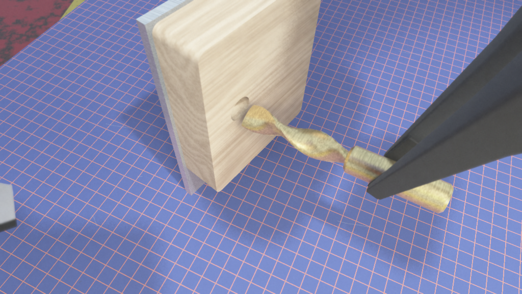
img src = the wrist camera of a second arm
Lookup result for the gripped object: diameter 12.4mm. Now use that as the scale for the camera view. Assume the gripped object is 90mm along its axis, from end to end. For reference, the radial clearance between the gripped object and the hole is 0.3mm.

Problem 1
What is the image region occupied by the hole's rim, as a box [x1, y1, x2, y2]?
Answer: [231, 96, 249, 120]
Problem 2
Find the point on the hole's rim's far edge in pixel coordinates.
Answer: (245, 112)
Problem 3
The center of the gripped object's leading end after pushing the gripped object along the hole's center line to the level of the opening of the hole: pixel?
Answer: (240, 110)
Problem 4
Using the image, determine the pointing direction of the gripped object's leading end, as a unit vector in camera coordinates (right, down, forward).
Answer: [-0.85, -0.39, 0.35]
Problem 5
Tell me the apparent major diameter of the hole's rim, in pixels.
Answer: 27 px
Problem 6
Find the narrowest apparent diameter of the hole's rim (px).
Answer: 12 px
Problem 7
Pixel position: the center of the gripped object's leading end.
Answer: (248, 115)
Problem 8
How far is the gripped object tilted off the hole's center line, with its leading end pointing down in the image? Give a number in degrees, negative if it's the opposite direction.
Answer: 10
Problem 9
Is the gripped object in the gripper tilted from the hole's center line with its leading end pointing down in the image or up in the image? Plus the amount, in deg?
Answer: Down, 10°
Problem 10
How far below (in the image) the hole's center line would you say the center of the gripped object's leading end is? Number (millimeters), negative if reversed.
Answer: 0.5
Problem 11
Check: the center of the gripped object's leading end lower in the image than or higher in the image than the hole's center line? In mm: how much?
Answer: Lower, 0.5 mm
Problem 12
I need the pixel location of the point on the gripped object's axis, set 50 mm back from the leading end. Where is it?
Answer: (348, 158)
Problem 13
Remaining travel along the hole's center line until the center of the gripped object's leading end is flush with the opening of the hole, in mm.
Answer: 5.2 mm
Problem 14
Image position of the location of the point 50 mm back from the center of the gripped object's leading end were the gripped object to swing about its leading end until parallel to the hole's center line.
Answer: (339, 175)
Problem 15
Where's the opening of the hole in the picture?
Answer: (240, 108)
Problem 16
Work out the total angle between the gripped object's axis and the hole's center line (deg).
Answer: 10°
